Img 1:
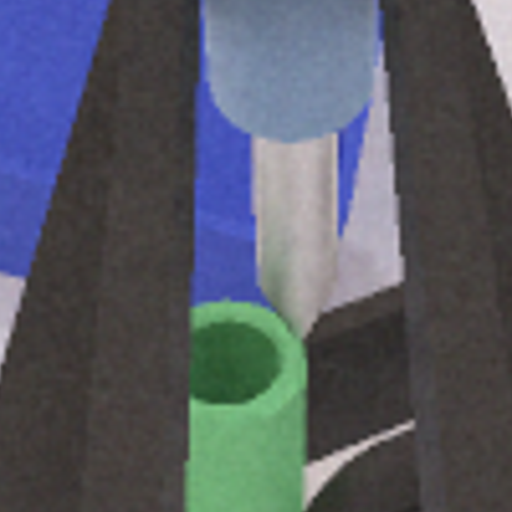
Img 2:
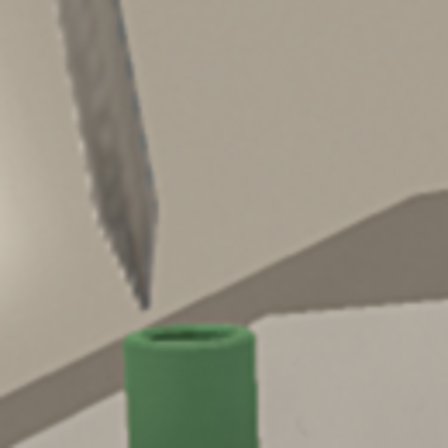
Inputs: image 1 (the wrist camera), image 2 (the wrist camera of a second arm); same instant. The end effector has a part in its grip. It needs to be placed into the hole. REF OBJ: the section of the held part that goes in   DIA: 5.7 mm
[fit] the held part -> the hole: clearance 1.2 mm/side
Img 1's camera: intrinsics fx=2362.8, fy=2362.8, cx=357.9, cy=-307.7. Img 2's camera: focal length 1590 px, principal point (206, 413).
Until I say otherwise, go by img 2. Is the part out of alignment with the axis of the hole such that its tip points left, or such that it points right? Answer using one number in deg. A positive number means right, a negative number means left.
8
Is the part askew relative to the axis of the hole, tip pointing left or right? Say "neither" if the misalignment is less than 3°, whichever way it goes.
Right
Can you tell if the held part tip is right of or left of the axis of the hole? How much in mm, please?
Left, 3.7 mm
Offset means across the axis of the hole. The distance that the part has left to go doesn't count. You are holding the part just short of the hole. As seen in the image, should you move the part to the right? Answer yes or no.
Yes
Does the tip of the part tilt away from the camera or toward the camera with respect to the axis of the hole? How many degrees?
Toward, 8°
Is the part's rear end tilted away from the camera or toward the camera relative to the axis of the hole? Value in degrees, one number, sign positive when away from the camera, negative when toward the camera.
8
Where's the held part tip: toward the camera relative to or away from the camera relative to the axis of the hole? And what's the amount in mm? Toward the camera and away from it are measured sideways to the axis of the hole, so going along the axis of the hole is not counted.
Toward, 4.0 mm
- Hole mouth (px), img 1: (226, 358)
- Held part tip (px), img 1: (299, 336)
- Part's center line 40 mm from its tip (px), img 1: (290, 10)
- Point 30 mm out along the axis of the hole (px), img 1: (219, 60)
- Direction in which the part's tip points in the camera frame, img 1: [0.00, 0.70, 0.71]
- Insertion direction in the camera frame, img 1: [-0.02, 0.83, 0.56]
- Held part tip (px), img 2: (145, 310)
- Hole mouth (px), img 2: (189, 333)
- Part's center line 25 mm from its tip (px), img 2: (90, 21)
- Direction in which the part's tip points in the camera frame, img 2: [0.18, 0.98, 0.07]
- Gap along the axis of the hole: 2.8 mm
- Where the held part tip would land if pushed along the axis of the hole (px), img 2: (146, 342)
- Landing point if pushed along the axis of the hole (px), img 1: (299, 361)
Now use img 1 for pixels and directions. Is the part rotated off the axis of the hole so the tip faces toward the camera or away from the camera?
Away
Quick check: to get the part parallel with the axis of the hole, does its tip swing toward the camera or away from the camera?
Toward
